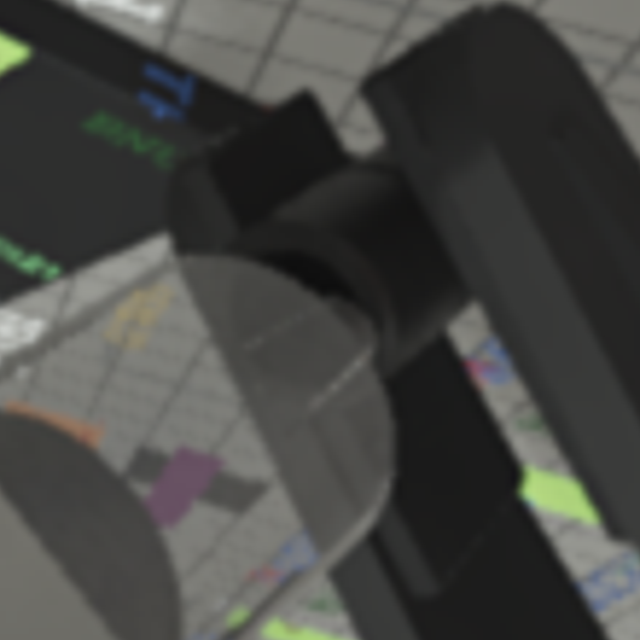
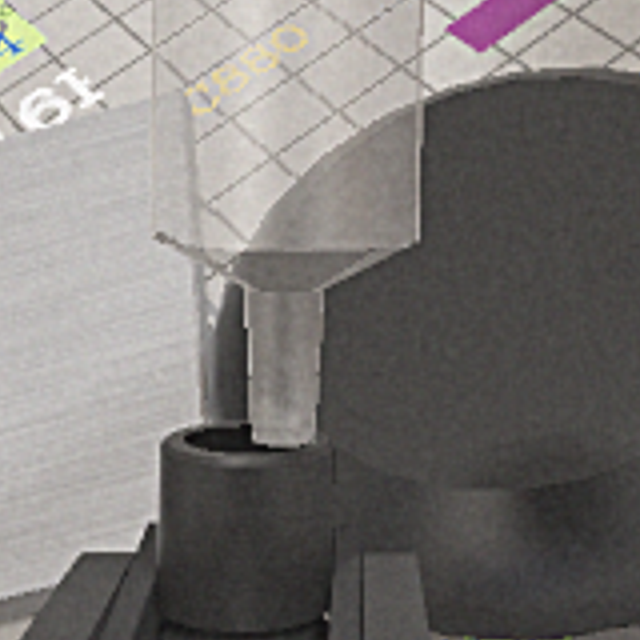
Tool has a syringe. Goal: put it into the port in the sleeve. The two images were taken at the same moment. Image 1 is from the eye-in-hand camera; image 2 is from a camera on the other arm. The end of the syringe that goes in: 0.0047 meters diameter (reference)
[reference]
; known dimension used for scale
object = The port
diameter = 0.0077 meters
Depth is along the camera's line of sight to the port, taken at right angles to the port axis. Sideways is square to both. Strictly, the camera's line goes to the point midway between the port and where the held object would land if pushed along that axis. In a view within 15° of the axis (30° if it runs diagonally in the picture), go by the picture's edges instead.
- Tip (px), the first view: (340, 333)
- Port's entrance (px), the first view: (295, 318)
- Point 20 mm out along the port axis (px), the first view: (105, 459)
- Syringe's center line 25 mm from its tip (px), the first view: (93, 521)
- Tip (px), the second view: (283, 438)
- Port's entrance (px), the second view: (248, 438)
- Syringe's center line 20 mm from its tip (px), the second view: (287, 101)
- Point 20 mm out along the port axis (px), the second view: (252, 106)
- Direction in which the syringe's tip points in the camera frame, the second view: [-0.02, 1.00, 0.07]
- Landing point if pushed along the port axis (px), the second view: (283, 445)
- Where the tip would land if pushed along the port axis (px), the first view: (343, 331)

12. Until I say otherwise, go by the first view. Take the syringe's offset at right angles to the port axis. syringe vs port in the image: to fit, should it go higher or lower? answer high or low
high

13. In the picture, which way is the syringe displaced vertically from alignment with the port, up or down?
Down

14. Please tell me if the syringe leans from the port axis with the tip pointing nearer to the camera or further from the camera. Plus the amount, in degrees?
0°

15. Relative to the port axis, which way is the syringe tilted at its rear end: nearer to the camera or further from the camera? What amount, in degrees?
0°

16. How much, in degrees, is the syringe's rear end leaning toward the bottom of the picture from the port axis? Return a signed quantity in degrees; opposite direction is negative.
0

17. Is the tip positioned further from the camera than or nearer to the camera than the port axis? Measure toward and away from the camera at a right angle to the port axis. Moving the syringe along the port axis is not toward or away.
Nearer
